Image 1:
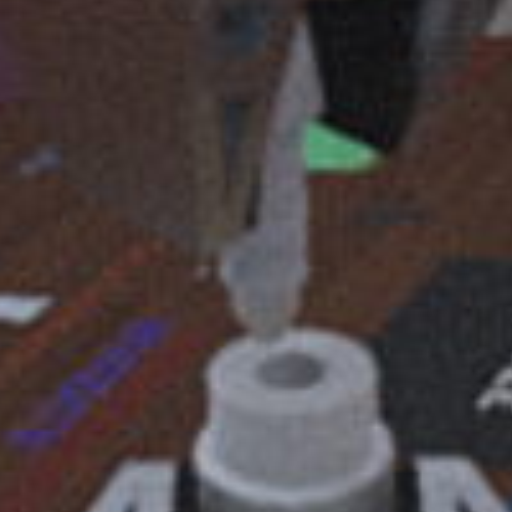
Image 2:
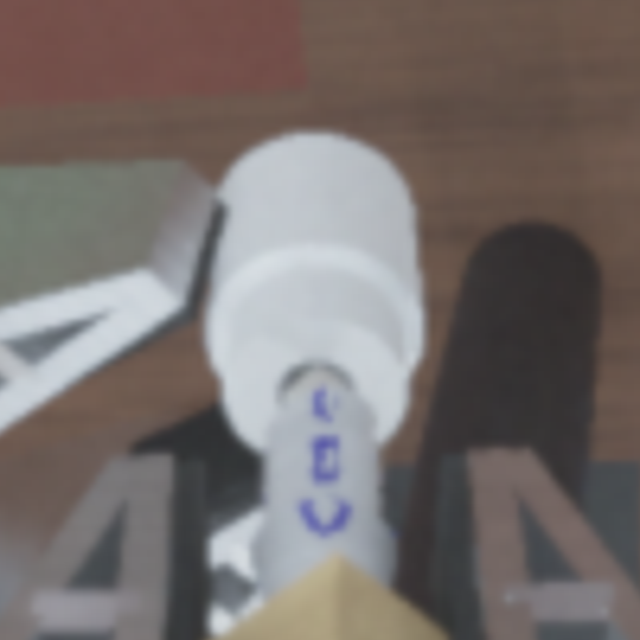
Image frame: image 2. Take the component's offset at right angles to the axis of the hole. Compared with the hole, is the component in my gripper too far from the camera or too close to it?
It's too close to the camera.
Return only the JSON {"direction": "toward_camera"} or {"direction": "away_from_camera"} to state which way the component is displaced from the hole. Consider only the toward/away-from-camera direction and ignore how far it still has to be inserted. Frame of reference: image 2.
{"direction": "toward_camera"}
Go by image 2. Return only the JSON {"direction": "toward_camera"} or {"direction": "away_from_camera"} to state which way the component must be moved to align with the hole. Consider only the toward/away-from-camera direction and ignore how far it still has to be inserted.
{"direction": "away_from_camera"}
